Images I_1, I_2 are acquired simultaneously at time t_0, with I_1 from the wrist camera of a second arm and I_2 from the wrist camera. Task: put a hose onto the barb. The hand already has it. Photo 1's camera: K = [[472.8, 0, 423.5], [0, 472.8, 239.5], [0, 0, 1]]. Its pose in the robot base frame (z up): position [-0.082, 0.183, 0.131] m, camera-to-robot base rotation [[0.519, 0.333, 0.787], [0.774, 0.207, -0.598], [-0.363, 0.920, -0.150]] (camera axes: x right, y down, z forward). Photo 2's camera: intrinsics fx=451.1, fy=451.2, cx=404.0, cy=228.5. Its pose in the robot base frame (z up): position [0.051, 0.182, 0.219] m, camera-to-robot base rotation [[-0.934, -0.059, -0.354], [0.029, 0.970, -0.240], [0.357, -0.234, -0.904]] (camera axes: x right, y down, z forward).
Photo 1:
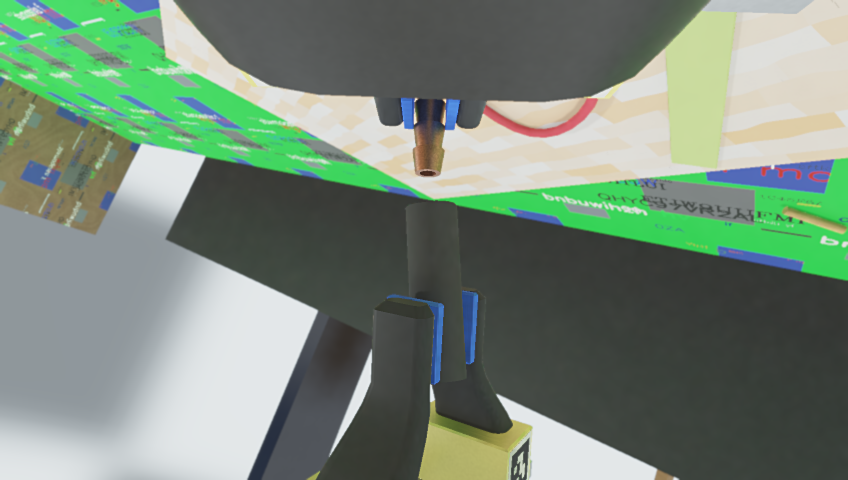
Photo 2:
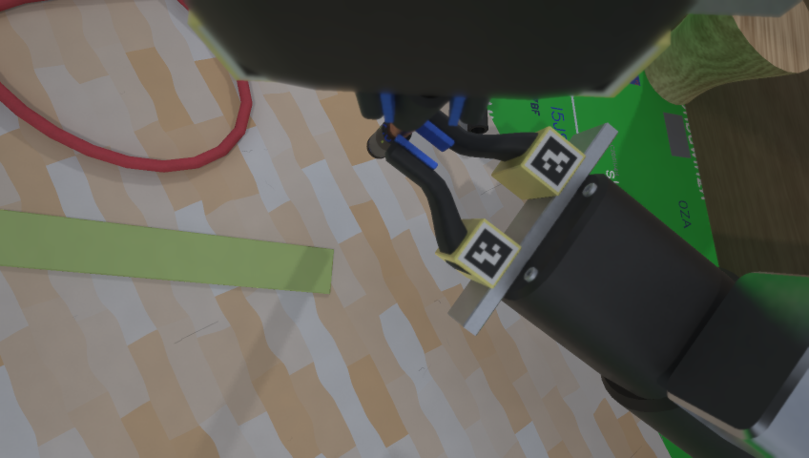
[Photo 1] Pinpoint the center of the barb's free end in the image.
(427, 173)
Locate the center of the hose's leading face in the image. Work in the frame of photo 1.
(431, 205)
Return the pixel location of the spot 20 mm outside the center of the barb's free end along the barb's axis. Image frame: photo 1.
(425, 257)
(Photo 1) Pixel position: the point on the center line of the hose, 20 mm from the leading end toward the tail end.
(435, 290)
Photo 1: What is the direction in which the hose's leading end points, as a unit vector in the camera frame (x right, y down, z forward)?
[-0.05, -0.99, 0.14]
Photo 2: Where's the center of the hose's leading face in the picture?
(407, 110)
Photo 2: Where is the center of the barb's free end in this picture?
(411, 118)
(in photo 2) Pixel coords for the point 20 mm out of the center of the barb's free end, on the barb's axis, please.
(427, 104)
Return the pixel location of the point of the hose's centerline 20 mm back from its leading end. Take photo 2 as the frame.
(417, 97)
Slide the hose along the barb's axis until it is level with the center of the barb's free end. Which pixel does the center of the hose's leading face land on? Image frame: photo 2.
(403, 115)
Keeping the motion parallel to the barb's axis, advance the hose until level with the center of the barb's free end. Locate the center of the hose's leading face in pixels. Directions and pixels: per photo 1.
(432, 177)
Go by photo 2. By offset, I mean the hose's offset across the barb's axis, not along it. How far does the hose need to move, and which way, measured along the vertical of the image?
0.7 mm toward the bottom
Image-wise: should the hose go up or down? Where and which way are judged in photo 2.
Down
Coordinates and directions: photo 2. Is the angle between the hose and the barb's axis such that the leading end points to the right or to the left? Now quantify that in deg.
right, 5°
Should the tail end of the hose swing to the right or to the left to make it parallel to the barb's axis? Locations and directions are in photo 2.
right
